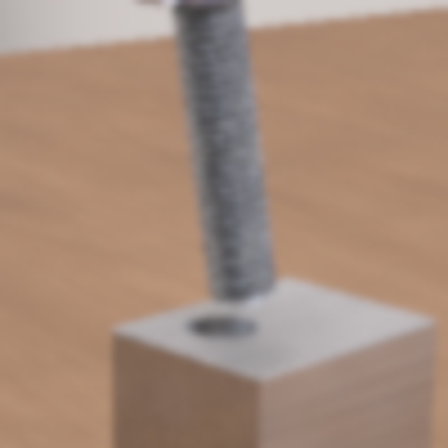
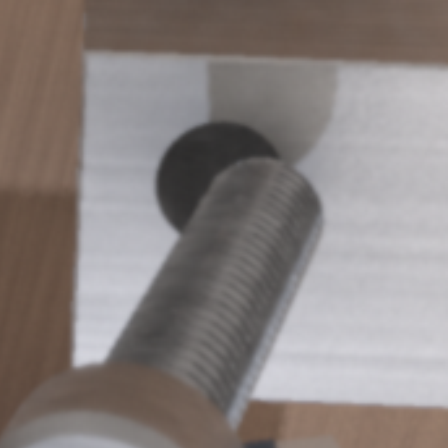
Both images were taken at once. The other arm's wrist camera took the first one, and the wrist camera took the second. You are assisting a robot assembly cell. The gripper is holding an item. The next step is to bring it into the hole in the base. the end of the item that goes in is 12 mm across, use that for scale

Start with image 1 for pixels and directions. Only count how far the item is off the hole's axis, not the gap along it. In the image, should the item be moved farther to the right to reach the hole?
No
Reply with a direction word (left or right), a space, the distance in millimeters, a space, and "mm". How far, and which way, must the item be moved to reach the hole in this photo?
left 3.5 mm
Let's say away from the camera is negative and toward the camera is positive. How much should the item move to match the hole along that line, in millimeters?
+2.1 mm
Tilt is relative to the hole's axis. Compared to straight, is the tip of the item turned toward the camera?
No
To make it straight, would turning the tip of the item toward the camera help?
Yes
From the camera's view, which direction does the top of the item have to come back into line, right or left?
Right
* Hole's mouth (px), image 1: (222, 326)
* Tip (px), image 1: (243, 290)
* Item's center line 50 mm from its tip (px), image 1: (208, 14)
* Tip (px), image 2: (264, 214)
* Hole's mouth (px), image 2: (220, 184)
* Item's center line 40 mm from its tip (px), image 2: (172, 390)
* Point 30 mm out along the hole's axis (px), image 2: (238, 286)
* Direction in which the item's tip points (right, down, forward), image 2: [0.28, -0.38, 0.88]
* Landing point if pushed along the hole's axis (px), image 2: (259, 196)
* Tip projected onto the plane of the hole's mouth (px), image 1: (242, 323)
